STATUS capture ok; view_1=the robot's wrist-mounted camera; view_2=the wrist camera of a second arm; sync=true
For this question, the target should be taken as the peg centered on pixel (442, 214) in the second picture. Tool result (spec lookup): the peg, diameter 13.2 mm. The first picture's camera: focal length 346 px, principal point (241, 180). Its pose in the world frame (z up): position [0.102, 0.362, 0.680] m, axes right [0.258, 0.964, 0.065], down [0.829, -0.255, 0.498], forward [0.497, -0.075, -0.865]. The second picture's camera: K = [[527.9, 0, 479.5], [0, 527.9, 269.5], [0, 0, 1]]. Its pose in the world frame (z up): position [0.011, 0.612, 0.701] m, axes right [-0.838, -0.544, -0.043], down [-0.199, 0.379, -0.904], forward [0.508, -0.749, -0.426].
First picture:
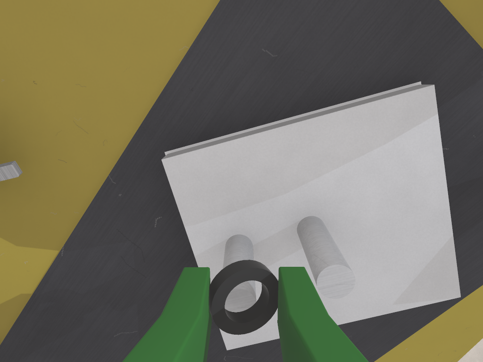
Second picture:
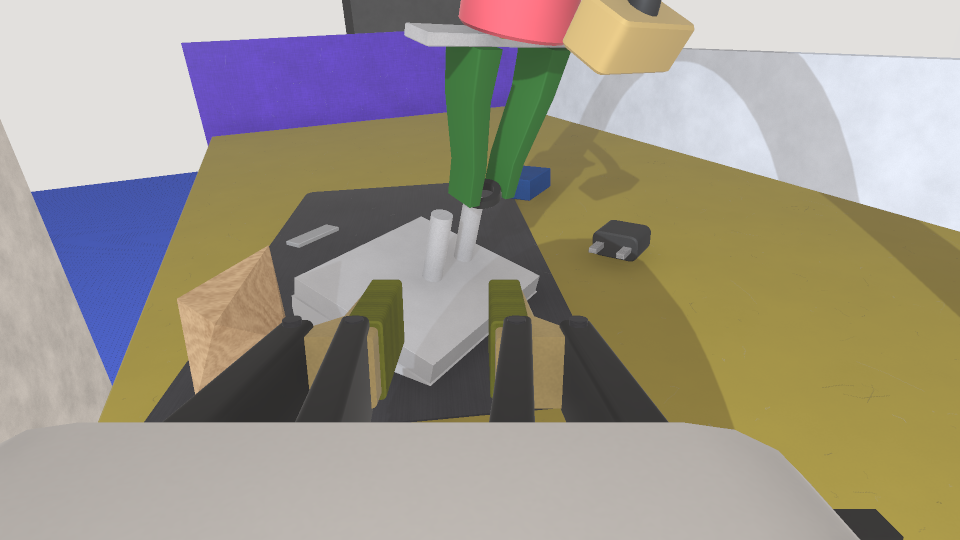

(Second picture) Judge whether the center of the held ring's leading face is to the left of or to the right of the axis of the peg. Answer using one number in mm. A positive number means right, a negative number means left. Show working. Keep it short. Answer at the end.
Leading end at (483, 197), peg at (442, 214)
Gap along the axis ≈ 5.4 mm
Pushed straight on, it lands at (481, 204)
Its miss has a component of 37.1 px right
Scale that way ≈ 1.62 px/mm
Offset = 37.1 / 1.62 = 22.9 mm
So: 22.9
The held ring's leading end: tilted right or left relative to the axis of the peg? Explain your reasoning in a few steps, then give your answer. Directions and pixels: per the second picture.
Leading end at (483, 197)
10 mm back along its center line: (481, 184)
If it were straight, that would be at (486, 182)
The difference has a component of 4.2 px left
At about 1.61 px/mm, that's 4.2 / 1.61 = 2.6 mm
Its rear end leans asin(2.6 / 10) = 15° that way, so its leading end points right
So: Right
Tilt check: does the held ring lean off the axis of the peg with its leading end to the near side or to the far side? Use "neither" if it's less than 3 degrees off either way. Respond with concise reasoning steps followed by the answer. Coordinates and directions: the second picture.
Leading end at (483, 197)
10 mm back along its center line: (481, 184)
If it were straight, that would be at (486, 182)
The difference has a component of 1.6 px to the near side
At about 0.66 px/mm, that's 1.6 / 0.66 = 2.4 mm
Its rear end leans asin(2.4 / 10) = 14° that way, so its leading end points to the far side
So: Far side
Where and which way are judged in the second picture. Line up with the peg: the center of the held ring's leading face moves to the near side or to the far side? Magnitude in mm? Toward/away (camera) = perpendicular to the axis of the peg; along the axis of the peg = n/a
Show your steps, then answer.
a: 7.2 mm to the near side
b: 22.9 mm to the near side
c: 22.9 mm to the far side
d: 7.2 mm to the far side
The second picture: leading end at (483, 197), peg at (442, 214)
The first picture: leading end at (241, 292), peg at (336, 282)
Let g be the gap along the axis, d the offset away from the second picture's camera, and s the offset to the right in the second picture
s ≈ 22.9 mm
In the second picture it looks 15.0 mm out along the axis: 0.88 g + 0.47 d - 0.02 s = 15.0
In the first picture it looks -29.3 mm across the axis (right is positive): -0.94 d - 0.34 s = -29.3
Solving: g = 5.3 mm, d = 22.9 mm
So: b
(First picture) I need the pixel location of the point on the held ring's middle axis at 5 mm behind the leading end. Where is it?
(246, 300)
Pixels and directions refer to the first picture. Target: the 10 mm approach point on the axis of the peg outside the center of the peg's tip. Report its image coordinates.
(344, 299)
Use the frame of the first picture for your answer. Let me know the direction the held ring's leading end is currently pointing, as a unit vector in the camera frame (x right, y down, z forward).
[-0.35, -0.25, 0.90]
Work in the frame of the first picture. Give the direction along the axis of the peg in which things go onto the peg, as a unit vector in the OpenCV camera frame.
[0.00, -0.26, 0.96]
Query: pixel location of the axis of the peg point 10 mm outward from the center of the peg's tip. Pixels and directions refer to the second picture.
(444, 199)
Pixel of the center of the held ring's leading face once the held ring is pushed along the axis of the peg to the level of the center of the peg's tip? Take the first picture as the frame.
(241, 283)
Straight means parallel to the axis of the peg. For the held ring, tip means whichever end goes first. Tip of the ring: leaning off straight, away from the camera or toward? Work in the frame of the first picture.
Toward
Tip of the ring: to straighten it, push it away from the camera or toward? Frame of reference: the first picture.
Away
